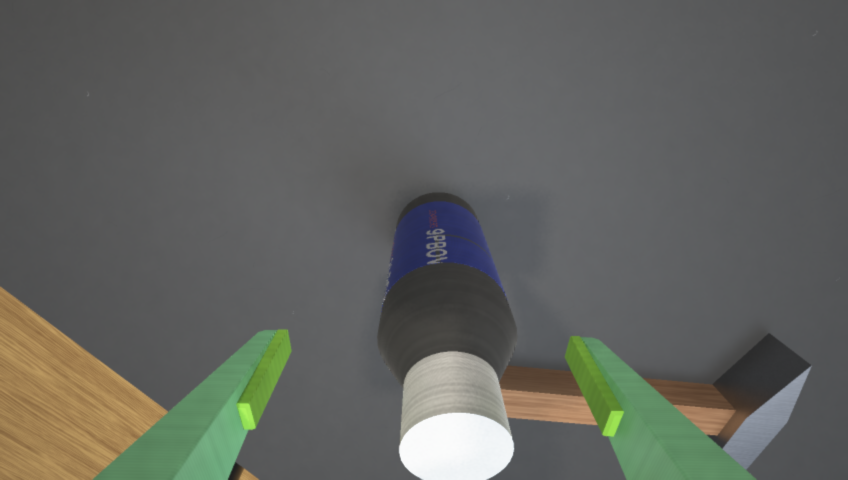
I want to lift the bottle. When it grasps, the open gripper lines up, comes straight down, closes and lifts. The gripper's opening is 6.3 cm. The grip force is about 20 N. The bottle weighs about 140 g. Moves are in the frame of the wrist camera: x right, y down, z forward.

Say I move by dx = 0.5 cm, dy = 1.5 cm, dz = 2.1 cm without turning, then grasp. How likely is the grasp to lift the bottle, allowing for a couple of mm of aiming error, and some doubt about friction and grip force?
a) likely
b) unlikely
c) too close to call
a

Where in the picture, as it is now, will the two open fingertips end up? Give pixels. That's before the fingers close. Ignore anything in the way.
(337, 371) and (555, 376)

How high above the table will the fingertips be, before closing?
10.9 cm
